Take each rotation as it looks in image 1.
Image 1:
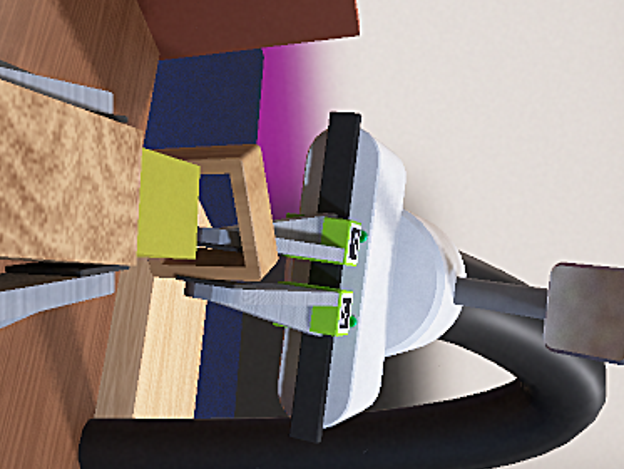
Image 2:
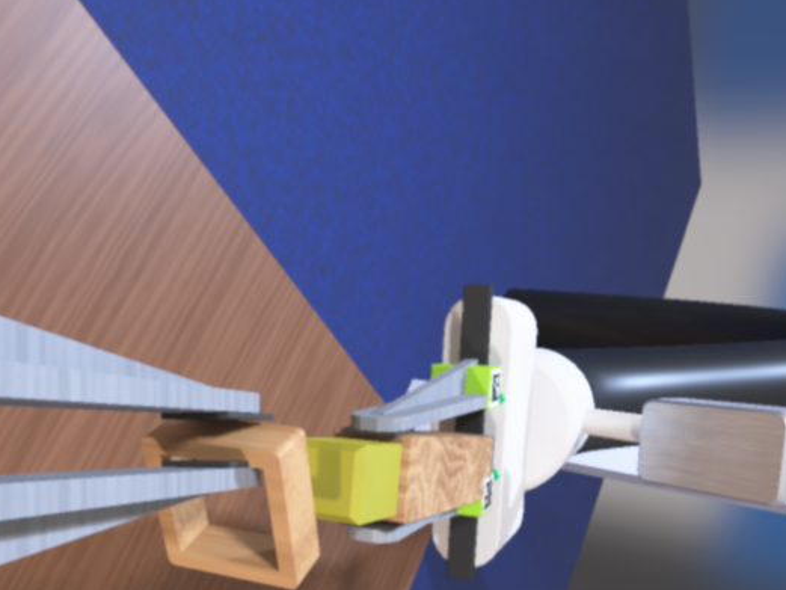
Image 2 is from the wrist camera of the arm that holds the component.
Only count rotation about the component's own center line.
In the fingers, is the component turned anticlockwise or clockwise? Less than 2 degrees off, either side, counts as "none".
Anticlockwise

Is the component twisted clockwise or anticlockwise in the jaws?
Anticlockwise
